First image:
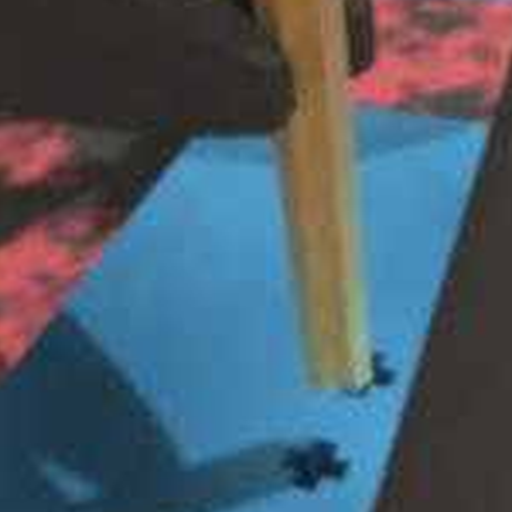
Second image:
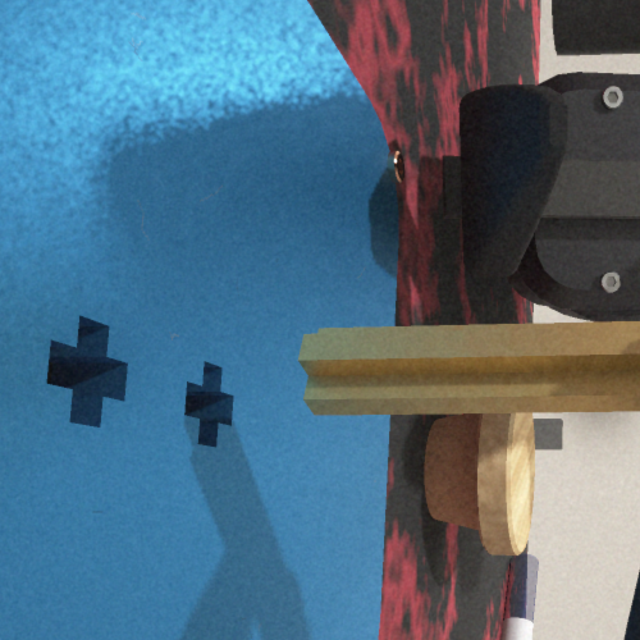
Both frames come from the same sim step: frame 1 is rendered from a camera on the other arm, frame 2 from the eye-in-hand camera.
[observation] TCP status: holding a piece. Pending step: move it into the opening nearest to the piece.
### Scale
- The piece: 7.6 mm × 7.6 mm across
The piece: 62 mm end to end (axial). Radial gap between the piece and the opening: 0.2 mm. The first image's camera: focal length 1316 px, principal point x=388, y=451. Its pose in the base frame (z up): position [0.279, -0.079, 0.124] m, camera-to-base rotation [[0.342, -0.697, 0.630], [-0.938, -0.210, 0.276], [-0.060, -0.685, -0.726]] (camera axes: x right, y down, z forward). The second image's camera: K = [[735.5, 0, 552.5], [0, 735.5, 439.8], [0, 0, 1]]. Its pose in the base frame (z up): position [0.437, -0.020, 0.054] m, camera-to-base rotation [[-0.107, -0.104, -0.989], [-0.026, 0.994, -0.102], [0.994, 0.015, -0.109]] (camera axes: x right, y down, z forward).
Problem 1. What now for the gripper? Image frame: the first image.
Tilt the piece's back end 2° to the far side, pivoting on its tip. Twist it 22° counterclockwise, as seen from its back end. Shift the piece 4.0 mm left and 2.1 mm to the near side. Then slide it straight in.
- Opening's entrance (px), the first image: x=314, y=464
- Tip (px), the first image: x=337, y=370
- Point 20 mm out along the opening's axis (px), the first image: x=295, y=334
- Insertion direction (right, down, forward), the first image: [0.06, 0.69, 0.73]
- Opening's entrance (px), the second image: x=210, y=404
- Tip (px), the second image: x=316, y=371
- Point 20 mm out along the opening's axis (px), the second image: x=411, y=406
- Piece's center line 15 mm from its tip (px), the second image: x=480, y=368
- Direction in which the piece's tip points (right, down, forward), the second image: [-1.00, 0.01, 0.08]
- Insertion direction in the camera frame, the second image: [-0.99, -0.01, 0.11]
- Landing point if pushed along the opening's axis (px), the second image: x=189, y=370
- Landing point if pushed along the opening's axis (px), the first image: x=347, y=446
